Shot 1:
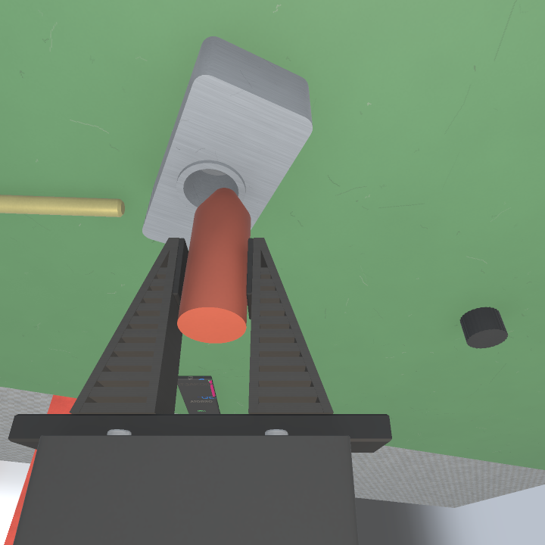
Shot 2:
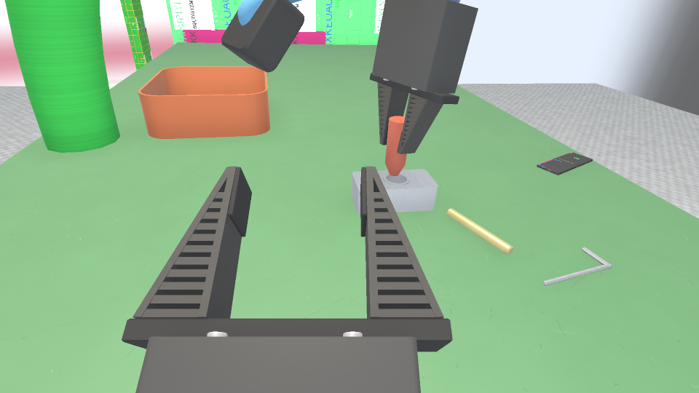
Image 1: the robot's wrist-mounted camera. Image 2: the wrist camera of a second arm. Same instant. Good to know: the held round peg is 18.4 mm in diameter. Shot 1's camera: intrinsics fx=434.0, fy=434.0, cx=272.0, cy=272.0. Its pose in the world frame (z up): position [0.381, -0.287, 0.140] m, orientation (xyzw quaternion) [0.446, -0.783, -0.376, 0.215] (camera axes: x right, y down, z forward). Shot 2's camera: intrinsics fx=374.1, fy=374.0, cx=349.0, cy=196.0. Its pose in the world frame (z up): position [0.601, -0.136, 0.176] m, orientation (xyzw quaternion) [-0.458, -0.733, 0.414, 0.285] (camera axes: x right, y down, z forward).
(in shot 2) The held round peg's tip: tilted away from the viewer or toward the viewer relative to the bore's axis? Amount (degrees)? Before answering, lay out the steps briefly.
If it were straight, the held round peg would be seen about 64° from end-on
It's seen about 64° from end-on
Its rear end leans 64 - 64 = 0°
Answer: 0 degrees
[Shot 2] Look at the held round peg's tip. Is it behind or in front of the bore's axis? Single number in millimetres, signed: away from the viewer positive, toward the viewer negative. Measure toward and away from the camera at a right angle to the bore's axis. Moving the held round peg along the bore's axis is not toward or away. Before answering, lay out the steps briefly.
Shot 2: tip at (393, 174), bore at (396, 178)
Shot 1: tip at (225, 197), bore at (211, 191)
Let g be the gap along the axis, d the offset away from shot 2's camera, and s the offset to the right in shot 2
s ≈ -2.7 mm
In shot 2 it looks 3.5 mm out along the axis: 0.9 g + 0.44 d = 3.5
In shot 1 it looks 4.9 mm across the axis (right is positive): 0.85 d - 0.52 s = 4.9
Solving: g = 1.9 mm, d = 4.1 mm
Answer: +4.1
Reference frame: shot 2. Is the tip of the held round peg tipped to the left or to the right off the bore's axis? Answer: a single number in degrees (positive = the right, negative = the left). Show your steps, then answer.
Tip at (393, 174)
50 mm back along its center line: (399, 121)
If it were straight, that would be at (399, 121)
The difference has a component of 0.0 px to the right
At about 1.19 px/mm, that's 0.0 / 1.19 = 0.0 mm
Its rear end leans asin(0.0 / 50) = 0° that way
Answer: 0
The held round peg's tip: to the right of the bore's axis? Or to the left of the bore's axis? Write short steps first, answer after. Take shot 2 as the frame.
Tip at (393, 174), bore at (396, 178)
Gap along the axis ≈ 1.9 mm
Pushed straight in, it lands at (393, 176)
Its miss has a component of 2.9 px to the left
Scale that way ≈ 1.11 px/mm
Offset = 2.9 / 1.11 = 2.6 mm
Answer: left
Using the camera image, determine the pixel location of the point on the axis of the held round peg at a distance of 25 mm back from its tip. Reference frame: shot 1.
(219, 252)
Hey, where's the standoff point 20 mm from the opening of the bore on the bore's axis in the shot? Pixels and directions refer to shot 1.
(205, 233)
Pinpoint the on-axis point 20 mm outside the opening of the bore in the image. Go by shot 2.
(398, 158)
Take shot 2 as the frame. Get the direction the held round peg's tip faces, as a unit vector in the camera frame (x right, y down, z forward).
[-0.04, 0.87, 0.49]
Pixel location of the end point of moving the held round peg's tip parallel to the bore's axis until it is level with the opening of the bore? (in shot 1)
(225, 193)
